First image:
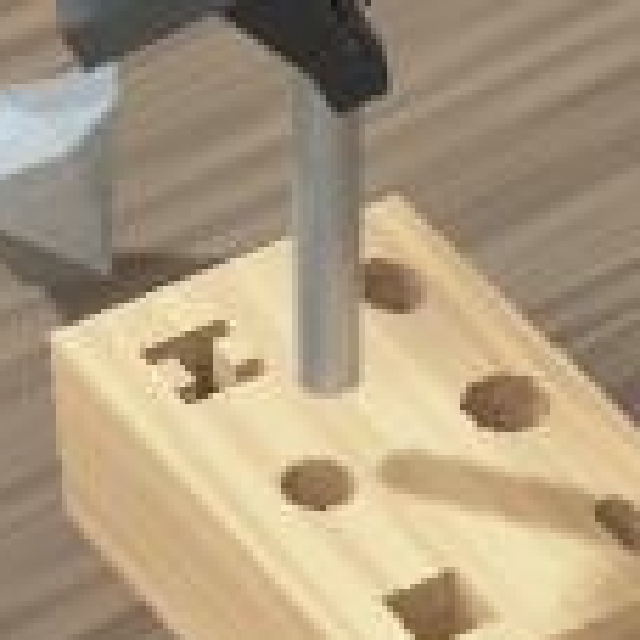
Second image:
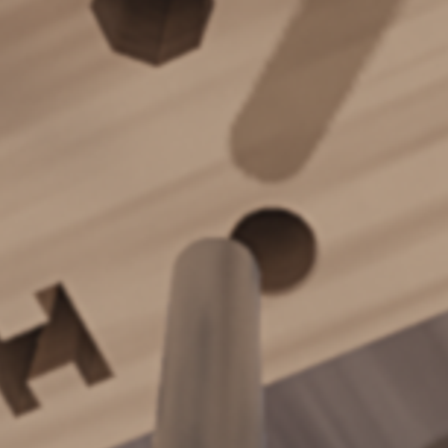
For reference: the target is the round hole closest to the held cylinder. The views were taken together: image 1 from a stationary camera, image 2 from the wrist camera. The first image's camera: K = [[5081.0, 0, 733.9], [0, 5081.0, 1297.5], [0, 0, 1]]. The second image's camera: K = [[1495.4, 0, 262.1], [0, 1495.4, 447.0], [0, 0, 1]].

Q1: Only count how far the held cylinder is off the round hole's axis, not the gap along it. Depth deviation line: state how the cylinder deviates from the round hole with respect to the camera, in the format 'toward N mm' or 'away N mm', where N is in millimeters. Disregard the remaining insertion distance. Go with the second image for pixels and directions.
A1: toward 2 mm

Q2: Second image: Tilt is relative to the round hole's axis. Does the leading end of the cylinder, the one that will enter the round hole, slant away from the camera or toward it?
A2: away

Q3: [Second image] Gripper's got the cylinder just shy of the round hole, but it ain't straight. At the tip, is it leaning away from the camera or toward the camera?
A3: Away

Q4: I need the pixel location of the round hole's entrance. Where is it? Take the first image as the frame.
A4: (320, 482)

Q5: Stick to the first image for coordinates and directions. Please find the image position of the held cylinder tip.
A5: (328, 379)

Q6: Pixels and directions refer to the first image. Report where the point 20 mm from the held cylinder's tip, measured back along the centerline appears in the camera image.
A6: (327, 247)

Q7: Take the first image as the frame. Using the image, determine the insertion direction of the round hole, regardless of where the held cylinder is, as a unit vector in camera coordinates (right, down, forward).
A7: [-0.03, 0.65, 0.76]

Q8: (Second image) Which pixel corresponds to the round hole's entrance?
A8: (272, 251)

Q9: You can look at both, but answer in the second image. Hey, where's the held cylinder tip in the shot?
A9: (215, 275)

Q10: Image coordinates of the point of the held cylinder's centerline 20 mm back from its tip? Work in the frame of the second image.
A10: (211, 363)

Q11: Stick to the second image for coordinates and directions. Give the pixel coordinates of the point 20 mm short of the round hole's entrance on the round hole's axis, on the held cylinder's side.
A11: (274, 335)

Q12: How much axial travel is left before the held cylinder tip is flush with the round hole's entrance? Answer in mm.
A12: 11 mm

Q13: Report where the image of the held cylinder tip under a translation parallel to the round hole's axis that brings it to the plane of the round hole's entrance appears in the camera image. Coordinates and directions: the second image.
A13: (217, 232)

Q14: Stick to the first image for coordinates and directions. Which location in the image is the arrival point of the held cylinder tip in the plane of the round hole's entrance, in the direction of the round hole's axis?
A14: (331, 450)
